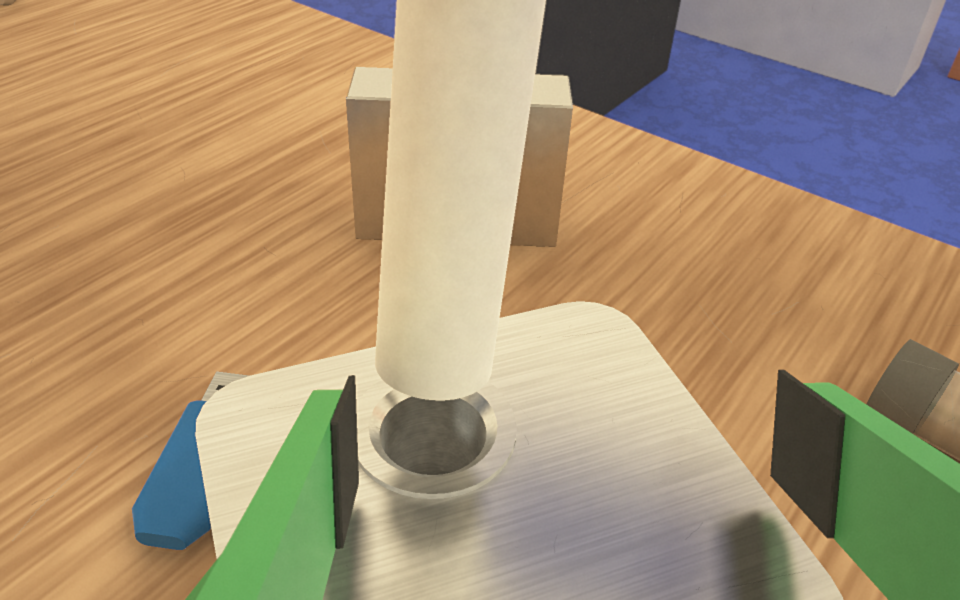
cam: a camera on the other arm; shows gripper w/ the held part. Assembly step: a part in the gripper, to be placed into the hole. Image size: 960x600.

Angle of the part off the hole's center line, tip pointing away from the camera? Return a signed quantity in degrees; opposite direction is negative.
-10.0

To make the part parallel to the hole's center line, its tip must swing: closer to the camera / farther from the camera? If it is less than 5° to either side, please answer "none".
Farther

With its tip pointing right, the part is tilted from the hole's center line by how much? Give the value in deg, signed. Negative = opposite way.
-4.6

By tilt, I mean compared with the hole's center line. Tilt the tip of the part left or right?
Right

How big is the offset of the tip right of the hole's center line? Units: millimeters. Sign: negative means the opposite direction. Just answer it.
0.0

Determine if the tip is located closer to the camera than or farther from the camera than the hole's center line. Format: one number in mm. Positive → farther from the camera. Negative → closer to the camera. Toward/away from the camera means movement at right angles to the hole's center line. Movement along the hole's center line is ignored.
-2.6

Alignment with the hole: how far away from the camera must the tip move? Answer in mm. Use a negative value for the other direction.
2.6

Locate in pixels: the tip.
(433, 364)

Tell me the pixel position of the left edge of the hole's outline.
(379, 425)

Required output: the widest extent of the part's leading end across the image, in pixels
117

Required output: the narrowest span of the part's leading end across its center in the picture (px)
67

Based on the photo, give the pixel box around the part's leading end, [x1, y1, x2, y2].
[375, 332, 491, 400]

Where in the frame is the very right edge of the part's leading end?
(491, 368)

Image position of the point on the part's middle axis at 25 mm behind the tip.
(446, 236)

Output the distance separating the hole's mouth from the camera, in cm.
16.4 cm

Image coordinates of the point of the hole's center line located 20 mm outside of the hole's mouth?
(433, 350)

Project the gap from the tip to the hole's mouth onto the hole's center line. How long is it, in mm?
19.0 mm

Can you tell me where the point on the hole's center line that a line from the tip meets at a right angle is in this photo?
(433, 353)

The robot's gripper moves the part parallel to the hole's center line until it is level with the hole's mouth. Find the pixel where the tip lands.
(433, 435)
